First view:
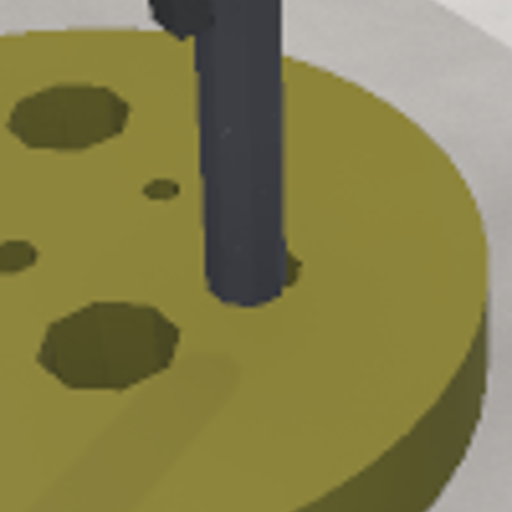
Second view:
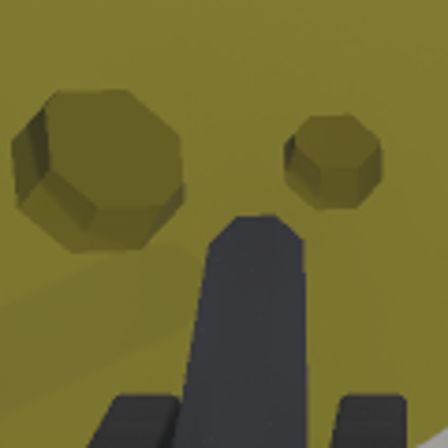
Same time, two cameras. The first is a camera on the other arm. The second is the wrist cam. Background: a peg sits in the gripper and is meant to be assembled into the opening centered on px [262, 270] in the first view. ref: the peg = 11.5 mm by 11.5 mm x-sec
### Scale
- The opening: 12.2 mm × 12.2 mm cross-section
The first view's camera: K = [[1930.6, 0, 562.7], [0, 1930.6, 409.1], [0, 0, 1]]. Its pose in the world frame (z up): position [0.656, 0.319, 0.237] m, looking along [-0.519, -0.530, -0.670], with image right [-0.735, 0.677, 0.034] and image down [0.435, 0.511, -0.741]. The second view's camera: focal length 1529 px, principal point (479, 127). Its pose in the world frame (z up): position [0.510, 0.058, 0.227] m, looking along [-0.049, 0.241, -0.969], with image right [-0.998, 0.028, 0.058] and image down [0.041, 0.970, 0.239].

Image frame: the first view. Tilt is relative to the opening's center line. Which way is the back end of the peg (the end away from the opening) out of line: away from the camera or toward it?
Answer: Away from the camera
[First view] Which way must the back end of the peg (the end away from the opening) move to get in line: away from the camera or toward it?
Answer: Toward it
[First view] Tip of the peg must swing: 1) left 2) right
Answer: 2
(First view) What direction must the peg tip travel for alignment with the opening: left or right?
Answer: Right
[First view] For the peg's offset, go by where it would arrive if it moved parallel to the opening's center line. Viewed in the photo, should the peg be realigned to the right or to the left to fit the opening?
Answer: Right
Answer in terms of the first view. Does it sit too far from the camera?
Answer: No.
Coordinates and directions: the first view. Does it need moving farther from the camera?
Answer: Yes.
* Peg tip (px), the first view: (246, 283)
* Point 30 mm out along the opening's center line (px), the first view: (248, 114)
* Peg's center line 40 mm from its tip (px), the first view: (239, 56)
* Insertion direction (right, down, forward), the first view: [-0.03, 0.74, 0.67]
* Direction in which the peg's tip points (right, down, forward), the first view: [-0.08, 0.76, 0.64]
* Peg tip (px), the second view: (257, 261)
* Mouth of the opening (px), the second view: (333, 162)
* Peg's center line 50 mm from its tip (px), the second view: (243, 440)
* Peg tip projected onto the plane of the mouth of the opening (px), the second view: (262, 240)
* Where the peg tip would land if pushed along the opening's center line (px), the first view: (250, 323)
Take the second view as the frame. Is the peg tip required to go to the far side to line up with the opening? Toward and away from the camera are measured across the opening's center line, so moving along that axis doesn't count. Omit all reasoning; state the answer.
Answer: No
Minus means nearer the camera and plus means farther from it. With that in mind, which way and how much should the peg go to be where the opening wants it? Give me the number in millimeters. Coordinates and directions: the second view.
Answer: -11.8 mm
